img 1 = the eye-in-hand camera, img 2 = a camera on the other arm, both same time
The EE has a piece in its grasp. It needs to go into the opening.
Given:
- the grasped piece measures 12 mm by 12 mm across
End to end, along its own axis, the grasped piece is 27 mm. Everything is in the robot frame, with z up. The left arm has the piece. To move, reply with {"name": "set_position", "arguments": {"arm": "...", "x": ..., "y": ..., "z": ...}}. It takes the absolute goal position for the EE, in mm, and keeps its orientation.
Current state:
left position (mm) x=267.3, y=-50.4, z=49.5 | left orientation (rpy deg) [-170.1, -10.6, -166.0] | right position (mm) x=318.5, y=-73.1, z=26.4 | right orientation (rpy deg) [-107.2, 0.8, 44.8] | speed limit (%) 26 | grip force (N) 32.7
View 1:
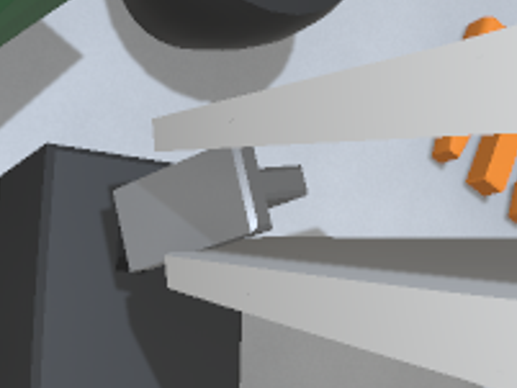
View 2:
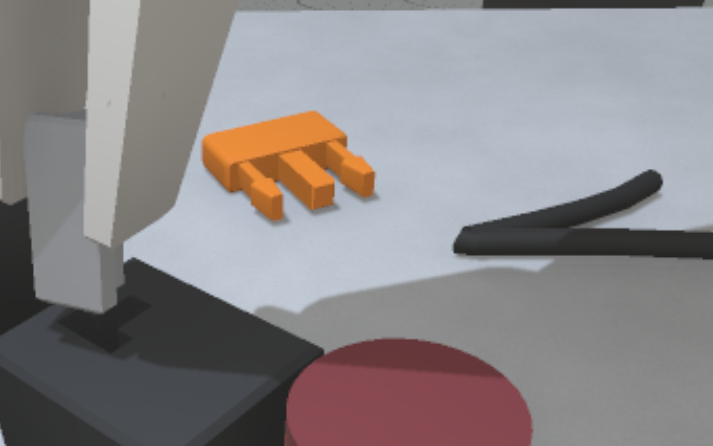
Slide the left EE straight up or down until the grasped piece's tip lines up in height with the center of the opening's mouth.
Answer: {"name": "set_position", "arguments": {"arm": "left", "x": 267.3, "y": -50.4, "z": 43.0}}
